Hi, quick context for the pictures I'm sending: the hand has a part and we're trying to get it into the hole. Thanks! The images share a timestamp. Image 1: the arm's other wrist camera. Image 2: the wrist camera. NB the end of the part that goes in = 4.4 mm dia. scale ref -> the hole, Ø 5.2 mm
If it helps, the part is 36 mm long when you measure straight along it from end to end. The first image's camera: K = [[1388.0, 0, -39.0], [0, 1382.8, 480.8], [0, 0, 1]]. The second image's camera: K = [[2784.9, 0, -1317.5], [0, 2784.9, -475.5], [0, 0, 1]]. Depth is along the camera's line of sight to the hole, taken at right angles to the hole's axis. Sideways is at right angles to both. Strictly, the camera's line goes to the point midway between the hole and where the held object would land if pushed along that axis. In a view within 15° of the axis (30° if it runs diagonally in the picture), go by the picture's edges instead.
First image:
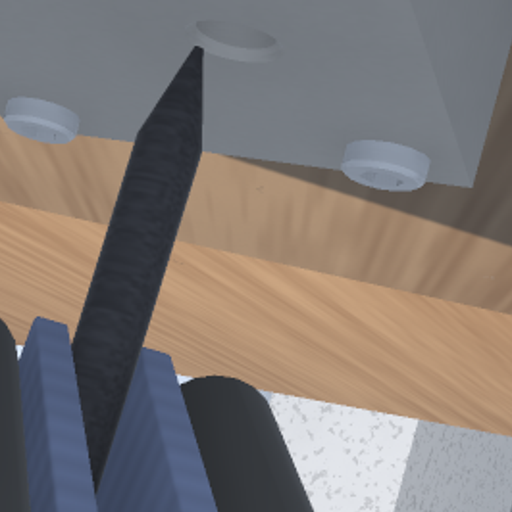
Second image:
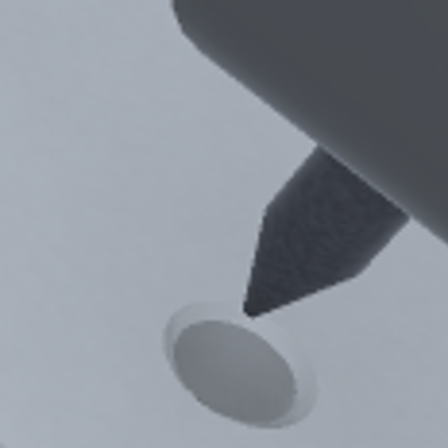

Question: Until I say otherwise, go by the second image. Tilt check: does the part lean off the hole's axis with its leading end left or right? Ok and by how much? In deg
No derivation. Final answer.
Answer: Left, 3.5°
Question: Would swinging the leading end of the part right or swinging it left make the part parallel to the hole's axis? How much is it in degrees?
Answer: Right, 3.5°
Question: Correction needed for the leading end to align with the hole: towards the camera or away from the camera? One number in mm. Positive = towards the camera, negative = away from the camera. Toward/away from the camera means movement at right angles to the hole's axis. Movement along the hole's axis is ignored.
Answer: 2.8
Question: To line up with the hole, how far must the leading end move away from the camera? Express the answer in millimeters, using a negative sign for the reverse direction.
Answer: -2.8
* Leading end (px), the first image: (198, 48)
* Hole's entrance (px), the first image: (233, 42)
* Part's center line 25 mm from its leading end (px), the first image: (86, 411)
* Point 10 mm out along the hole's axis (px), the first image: (192, 193)
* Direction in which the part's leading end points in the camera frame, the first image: [0.30, -0.95, 0.05]
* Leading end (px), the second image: (250, 311)
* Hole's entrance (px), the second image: (240, 363)
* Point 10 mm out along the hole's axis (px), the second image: (327, 240)
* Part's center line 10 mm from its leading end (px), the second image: (351, 195)
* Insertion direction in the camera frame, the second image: [0.00, 0.74, 0.68]
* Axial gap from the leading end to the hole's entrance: 0.2 mm
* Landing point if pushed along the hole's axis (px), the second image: (248, 313)
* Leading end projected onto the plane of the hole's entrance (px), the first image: (199, 46)
